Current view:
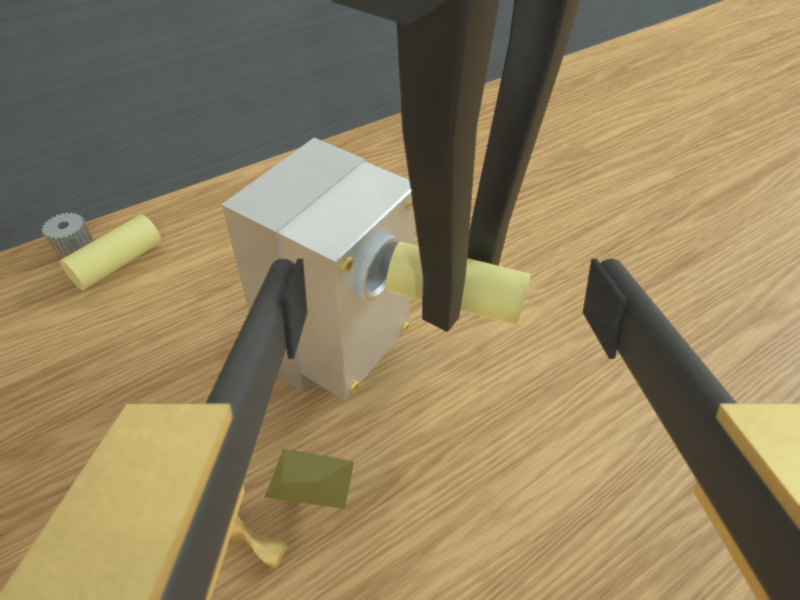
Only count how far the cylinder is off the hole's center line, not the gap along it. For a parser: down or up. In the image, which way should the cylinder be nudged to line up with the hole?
down
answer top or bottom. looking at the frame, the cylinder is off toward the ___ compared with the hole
top
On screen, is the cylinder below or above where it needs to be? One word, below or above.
above
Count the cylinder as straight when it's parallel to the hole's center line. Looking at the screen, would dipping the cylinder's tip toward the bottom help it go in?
No
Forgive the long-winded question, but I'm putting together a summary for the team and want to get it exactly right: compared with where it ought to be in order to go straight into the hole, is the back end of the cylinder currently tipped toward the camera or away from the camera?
Away
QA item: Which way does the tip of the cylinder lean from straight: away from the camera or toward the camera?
The tip leans 10° toward the camera.
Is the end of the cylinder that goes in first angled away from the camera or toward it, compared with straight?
toward
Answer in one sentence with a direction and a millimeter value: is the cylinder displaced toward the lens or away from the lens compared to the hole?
It is displaced 3.6 mm toward the lens.
